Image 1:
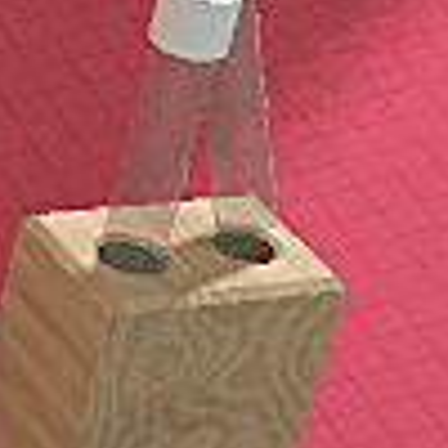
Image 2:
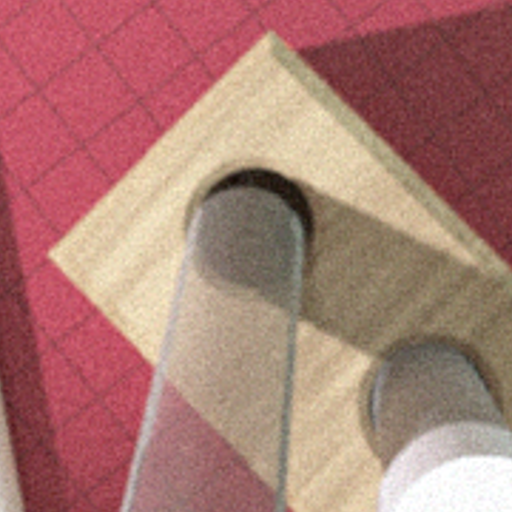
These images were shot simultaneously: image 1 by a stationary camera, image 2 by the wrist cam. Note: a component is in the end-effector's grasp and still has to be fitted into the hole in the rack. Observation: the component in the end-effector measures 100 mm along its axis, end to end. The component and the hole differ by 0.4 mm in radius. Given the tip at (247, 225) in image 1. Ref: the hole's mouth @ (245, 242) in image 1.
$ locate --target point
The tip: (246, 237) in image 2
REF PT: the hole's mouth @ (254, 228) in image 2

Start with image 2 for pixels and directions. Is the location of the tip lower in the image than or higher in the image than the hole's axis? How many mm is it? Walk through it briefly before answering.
Tip at (246, 237), hole at (254, 228)
Gap along the axis ≈ 3.3 mm
Pushed straight in, it lands at (247, 234)
Its miss has a component of 6.6 px toward the bottom of the picture
Scale that way ≈ 9.56 px/mm
Offset = 6.6 / 9.56 = 0.7 mm
Final answer: 0.7 mm lower

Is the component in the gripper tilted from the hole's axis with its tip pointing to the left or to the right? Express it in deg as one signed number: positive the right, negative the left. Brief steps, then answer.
Tip at (246, 237)
30 mm back along its center line: (222, 394)
If it were straight, that would be at (227, 267)
The difference has a component of 6.4 px to the left
At about 11.81 px/mm, that's 6.4 / 11.81 = 0.5 mm
Its back end leans asin(0.5 / 30) = 1° that way, so its tip points to the right
Final answer: 1

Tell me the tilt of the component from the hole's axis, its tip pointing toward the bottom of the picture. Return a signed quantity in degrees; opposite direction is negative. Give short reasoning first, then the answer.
Tip at (246, 237)
30 mm back along its center line: (222, 394)
If it were straight, that would be at (227, 267)
The difference has a component of 130.8 px toward the bottom of the picture
At about 12.09 px/mm, that's 130.8 / 12.09 = 10.8 mm
Its back end leans asin(10.8 / 30) = 21° that way, so its tip points toward the top of the picture
Final answer: -21
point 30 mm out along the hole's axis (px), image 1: (286, 103)
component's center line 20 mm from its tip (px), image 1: (236, 126)
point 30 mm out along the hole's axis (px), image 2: (238, 255)
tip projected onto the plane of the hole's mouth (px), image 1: (242, 239)
